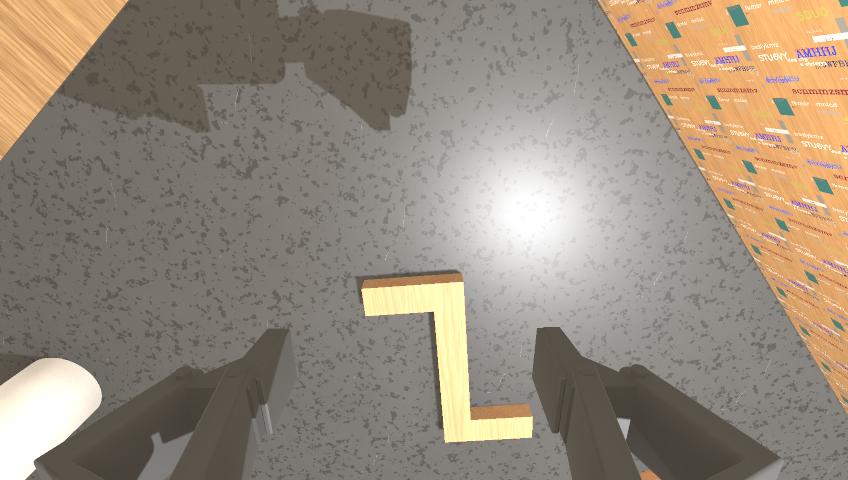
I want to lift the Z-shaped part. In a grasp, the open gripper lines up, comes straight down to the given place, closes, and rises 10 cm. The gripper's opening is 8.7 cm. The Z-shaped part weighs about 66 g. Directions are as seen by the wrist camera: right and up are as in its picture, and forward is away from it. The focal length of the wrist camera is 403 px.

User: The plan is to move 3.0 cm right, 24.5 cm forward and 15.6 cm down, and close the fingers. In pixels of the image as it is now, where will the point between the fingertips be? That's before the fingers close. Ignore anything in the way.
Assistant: (451, 442)

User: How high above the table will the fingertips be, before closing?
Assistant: 0.7 cm

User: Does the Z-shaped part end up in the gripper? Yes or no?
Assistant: No

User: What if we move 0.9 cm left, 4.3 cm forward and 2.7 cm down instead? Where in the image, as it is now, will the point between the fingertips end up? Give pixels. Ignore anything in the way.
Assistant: (396, 385)

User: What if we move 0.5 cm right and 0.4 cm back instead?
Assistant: (428, 357)
